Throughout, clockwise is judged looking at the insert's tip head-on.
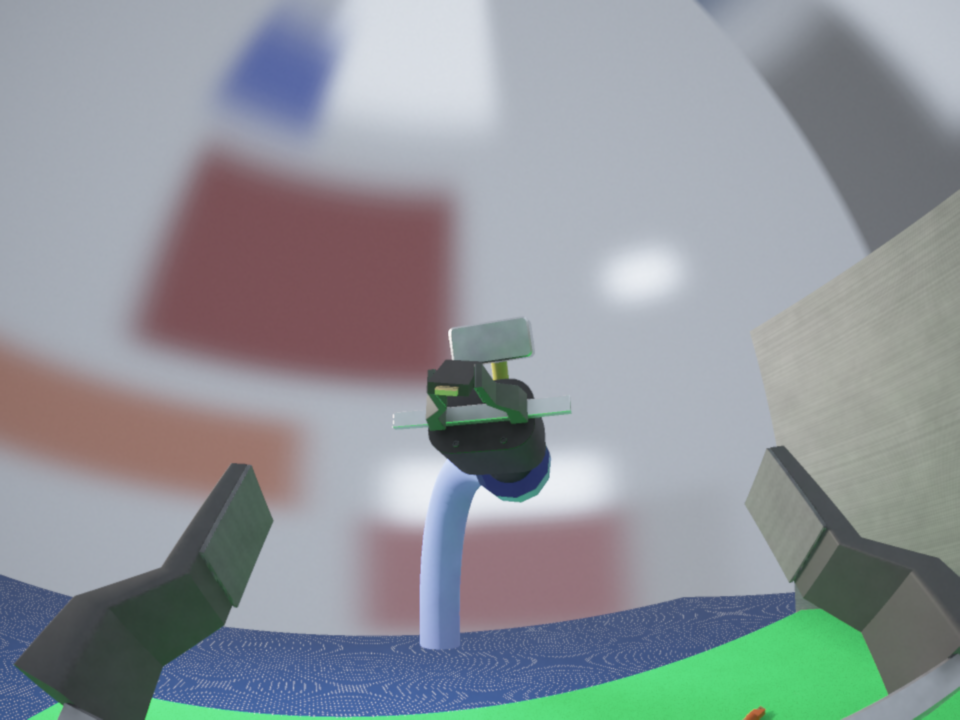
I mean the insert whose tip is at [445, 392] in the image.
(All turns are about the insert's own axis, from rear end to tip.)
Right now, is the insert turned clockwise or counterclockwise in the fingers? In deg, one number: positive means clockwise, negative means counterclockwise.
+11

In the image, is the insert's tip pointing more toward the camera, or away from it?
Toward
